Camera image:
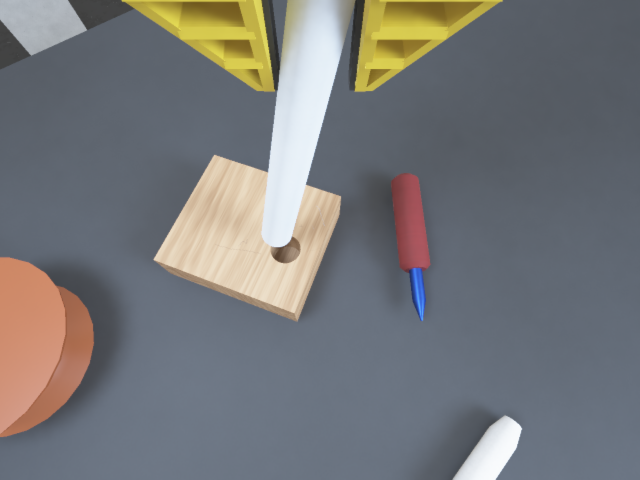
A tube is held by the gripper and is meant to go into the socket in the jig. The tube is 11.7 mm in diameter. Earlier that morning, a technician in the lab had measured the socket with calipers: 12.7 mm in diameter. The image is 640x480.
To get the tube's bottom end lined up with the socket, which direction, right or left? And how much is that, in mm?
Right, 1.9 mm
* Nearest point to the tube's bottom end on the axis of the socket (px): (282, 237)
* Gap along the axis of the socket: 12.2 mm
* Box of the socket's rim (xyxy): [270, 235, 300, 263]
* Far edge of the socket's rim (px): (282, 235)
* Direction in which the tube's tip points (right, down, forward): [-0.19, 0.45, 0.87]
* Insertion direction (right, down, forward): [0.00, 0.38, 0.92]
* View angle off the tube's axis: 28°
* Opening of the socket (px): (285, 249)
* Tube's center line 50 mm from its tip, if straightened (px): (255, 157)
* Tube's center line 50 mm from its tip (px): (293, 147)
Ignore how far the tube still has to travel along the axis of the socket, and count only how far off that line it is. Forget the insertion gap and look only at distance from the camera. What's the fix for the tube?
Move it toward the camera.
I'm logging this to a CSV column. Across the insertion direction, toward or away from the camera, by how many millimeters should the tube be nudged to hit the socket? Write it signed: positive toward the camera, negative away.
2.4
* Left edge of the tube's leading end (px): (261, 235)
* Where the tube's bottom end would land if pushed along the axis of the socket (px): (279, 245)
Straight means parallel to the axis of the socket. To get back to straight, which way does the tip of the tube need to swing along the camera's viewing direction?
Away from the camera
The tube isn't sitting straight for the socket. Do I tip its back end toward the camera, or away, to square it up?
Toward
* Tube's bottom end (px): (276, 233)
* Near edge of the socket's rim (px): (289, 262)
